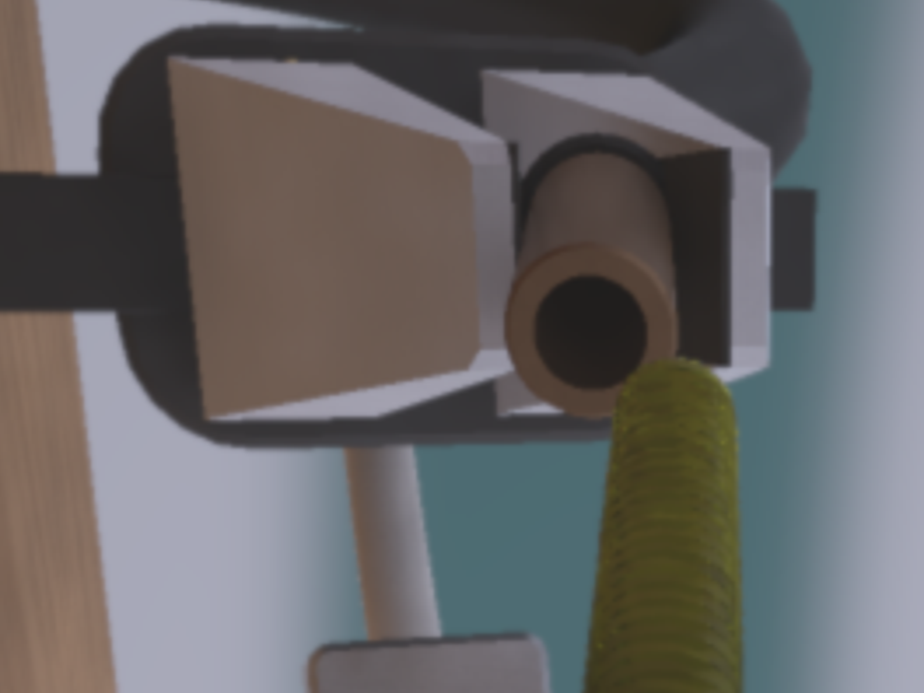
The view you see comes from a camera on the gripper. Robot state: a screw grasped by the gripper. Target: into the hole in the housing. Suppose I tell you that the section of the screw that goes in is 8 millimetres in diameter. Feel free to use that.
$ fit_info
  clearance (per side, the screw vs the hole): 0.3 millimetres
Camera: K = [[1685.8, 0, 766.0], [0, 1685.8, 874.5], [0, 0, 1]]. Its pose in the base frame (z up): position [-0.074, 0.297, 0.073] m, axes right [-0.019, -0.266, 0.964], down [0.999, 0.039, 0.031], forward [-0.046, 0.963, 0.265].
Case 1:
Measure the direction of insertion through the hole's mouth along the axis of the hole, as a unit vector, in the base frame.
[-0.58, 0.80, 0.14]
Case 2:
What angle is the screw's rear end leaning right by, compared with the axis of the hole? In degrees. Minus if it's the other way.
-2.2
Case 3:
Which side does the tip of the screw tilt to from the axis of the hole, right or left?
Right
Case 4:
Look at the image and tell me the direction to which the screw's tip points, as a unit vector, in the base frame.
[-0.67, 0.73, 0.16]
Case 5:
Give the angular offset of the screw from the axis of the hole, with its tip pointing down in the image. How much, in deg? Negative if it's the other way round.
-6.4
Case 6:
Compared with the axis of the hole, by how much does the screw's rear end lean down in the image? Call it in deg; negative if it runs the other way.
6.4
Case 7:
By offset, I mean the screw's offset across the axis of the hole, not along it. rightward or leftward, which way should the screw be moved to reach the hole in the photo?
leftward
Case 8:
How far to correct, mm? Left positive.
5.9 mm
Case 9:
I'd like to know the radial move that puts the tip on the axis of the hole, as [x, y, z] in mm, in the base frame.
[0.7, 1.5, -5.6]
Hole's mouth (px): [590, 333]
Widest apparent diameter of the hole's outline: 118 px
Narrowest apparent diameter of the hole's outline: 113 px
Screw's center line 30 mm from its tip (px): [664, 668]
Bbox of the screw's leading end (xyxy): [615, 356, 734, 470]
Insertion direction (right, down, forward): [-0.06, -0.54, 0.84]
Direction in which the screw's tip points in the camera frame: [-0.02, -0.63, 0.77]
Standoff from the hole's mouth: 21.1 mm
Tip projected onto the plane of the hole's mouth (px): [669, 325]
